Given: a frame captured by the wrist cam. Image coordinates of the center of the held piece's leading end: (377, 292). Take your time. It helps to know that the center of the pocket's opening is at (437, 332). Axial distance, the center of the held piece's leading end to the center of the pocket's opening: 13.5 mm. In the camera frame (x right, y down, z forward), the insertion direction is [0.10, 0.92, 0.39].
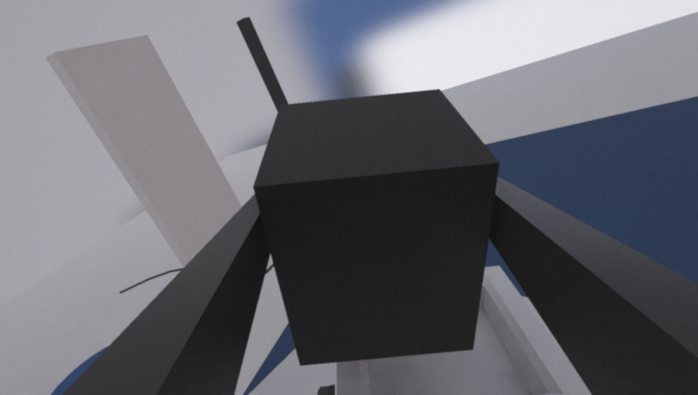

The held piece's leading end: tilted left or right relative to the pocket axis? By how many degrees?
2 degrees left
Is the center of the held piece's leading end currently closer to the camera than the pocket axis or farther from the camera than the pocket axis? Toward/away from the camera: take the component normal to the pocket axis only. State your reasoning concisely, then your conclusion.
Leading end at (377, 292), pocket at (437, 332)
Gap along the axis ≈ 13.5 mm
Pushed straight in, it lands at (380, 328)
Its miss has a component of 4.1 px farther from the camera
Scale that way ≈ 2.38 px/mm
Offset = 4.1 / 2.38 = 1.7 mm
Final answer: farther
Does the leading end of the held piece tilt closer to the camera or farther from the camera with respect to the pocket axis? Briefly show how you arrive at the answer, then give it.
If it were straight, the held piece would be seen about 53° from end-on
It's seen about 43° from end-on
Its back end leans 53 - 43 = 10° closer to the camera, so its leading end points farther from the camera
Final answer: farther
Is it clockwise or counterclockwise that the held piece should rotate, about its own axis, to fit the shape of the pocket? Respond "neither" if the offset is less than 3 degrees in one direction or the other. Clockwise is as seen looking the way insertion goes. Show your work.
Across its leading end, its midline runs from (304, 299) to (450, 286)
Matched to the pocket, that would run from (304, 300) to (449, 285)
So it's rolled about 1° clockwise
Final answer: neither
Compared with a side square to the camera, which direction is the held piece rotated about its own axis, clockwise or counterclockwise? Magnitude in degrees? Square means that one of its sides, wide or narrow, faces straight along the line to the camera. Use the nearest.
3 degrees counterclockwise
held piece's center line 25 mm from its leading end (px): (372, 224)
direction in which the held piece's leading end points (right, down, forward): [0.09, 0.84, 0.54]
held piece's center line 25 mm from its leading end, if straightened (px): (370, 216)
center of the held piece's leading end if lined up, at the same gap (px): (437, 295)
